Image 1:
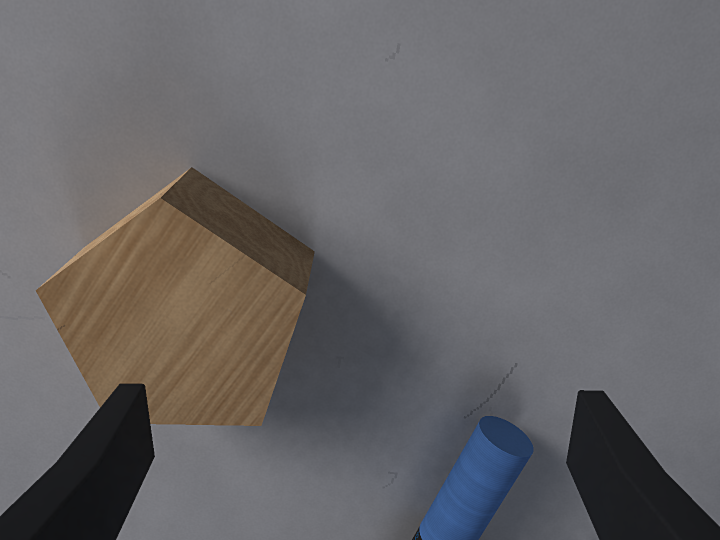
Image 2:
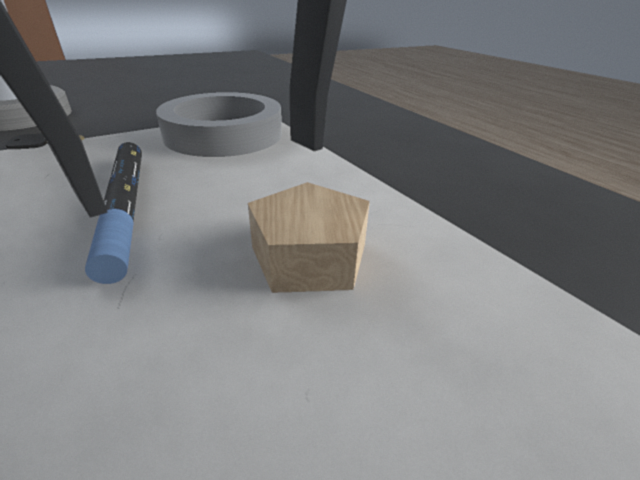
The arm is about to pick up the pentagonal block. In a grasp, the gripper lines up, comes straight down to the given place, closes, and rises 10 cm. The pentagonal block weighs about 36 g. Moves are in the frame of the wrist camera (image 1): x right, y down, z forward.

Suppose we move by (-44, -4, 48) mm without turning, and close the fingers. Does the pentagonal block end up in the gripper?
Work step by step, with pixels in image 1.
Open fingertips: (37, 361) and (335, 366)
Their height above the table: 13 mm
Way in: clear.
The fingers overlap it by 13 mm from their tips.
Width at the pads: 46 mm
Once gripped, the pads press on it about 20° from head-on.
Weight: about 36 g
Center of mass: (189, 305), 16 mm horizontally from the middle of where it's gripped
The pads can hold that.
Answer: Yes
